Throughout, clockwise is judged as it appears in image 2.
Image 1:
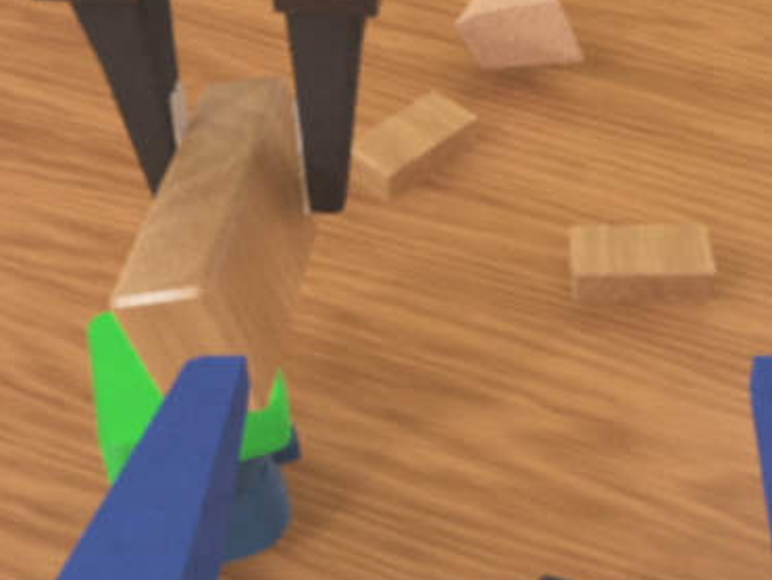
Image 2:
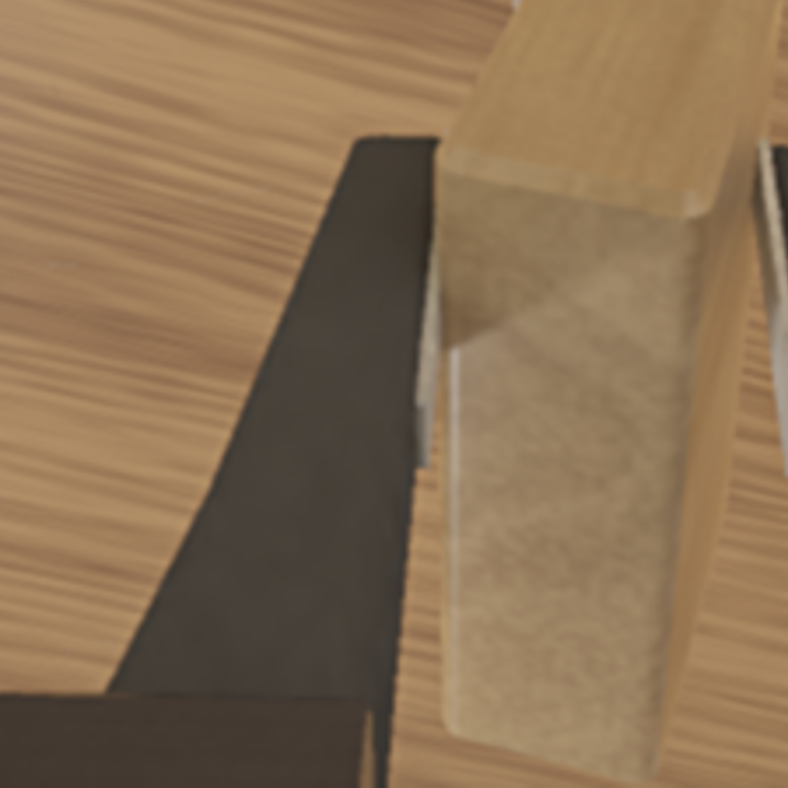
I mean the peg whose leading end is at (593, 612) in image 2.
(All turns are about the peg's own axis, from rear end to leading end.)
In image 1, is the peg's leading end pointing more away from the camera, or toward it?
toward
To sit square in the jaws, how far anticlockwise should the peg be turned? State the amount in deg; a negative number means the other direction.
15
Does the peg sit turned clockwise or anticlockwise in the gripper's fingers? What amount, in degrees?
clockwise, 15°
